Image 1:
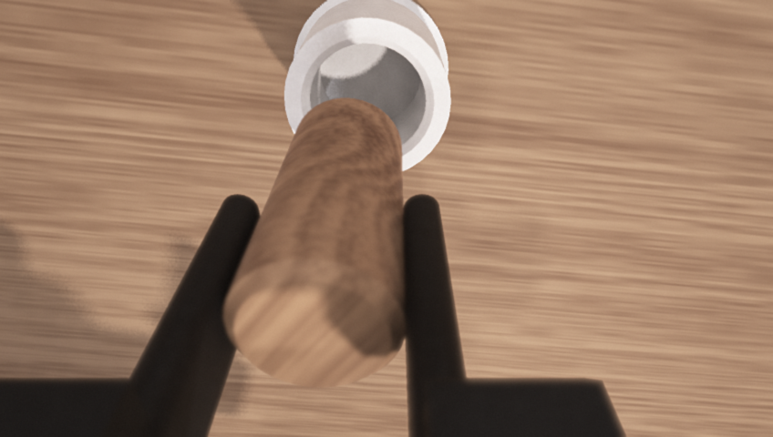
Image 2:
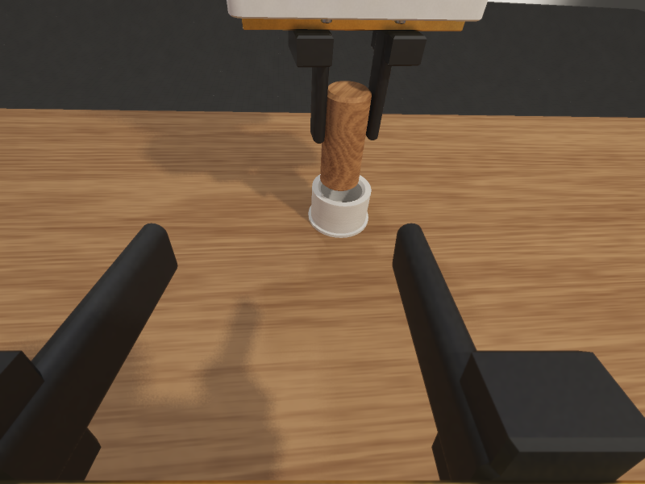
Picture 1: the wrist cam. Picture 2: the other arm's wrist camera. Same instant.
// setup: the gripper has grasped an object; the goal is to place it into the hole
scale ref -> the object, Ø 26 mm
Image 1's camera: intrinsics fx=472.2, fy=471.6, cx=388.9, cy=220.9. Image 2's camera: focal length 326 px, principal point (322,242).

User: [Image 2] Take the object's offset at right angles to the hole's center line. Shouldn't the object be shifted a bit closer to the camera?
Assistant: No

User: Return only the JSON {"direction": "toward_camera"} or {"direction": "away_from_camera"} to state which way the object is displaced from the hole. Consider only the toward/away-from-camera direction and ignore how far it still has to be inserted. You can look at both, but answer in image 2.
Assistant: {"direction": "toward_camera"}
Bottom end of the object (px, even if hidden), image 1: (348,146)
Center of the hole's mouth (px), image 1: (367,106)
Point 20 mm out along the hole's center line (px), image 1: (364,140)
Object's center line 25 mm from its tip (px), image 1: (338,201)
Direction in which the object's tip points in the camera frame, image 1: [0.01, -0.58, 0.82]
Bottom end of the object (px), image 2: (339,181)
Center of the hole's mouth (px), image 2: (341,187)
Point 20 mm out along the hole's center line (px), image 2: (344,162)
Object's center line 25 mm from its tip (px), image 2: (342,147)
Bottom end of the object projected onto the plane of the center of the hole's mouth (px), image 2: (337,192)
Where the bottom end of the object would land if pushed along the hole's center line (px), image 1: (351,128)

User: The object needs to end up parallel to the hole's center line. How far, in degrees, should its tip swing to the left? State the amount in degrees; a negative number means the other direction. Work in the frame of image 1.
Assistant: 1
